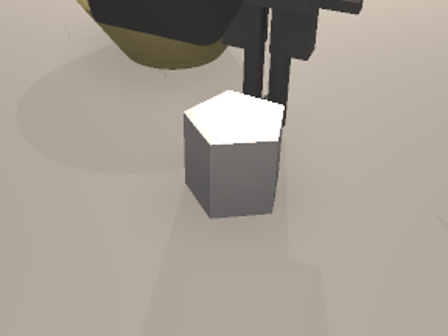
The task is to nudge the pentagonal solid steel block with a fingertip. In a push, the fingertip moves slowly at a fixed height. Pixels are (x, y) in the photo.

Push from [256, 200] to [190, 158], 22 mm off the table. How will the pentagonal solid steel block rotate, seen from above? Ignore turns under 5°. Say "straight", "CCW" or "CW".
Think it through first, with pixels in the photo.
In the photo, it goes mostly left.
The center of mass is at [235, 154].
The push's line passes below the center of mass.
Pushing left, below the center of mass, turns it clockwise.
Answer: CW
